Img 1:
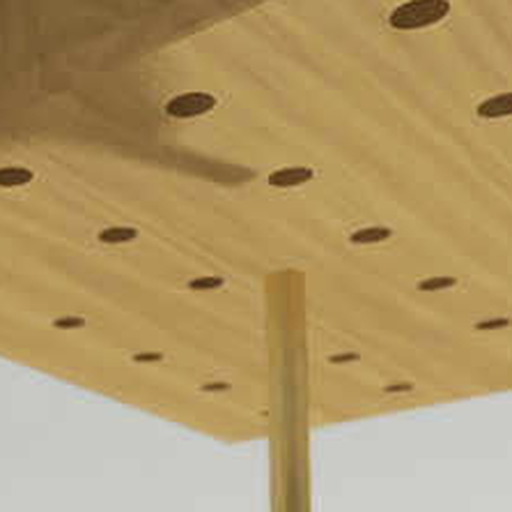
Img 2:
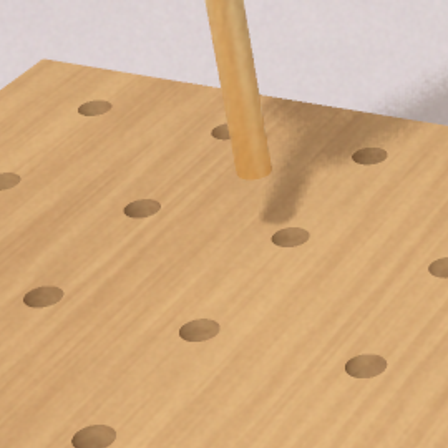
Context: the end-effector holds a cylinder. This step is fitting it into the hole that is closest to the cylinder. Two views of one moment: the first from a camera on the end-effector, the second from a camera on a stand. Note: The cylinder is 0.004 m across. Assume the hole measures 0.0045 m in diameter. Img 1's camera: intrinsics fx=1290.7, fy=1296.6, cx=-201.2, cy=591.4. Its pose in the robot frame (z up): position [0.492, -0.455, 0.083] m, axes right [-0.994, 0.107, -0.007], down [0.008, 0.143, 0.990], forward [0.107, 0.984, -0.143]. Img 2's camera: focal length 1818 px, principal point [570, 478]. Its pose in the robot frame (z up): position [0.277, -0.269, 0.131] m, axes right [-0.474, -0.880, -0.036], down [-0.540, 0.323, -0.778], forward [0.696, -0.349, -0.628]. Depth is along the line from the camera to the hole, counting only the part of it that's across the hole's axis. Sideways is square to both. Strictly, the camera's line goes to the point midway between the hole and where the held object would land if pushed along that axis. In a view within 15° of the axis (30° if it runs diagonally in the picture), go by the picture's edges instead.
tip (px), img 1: [284, 276]
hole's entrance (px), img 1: [289, 177]
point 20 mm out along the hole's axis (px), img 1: [299, 364]
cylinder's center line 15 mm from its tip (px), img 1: [288, 416]
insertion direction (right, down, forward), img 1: [0.01, -0.99, 0.14]
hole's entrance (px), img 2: [290, 237]
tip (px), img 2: [254, 171]
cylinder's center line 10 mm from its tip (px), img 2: [240, 89]
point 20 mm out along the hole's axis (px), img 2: [266, 80]
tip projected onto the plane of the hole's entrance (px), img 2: [266, 243]
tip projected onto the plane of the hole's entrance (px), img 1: [280, 190]
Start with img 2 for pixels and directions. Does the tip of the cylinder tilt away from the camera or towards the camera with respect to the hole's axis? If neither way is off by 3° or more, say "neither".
neither
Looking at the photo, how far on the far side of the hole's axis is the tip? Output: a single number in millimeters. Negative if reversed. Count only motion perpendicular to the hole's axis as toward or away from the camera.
-1
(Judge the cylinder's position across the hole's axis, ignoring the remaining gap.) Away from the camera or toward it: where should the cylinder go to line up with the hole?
Away from it
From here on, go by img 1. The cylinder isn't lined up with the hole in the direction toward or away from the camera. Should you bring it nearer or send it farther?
Nearer
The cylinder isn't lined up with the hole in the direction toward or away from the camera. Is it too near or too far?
Too far
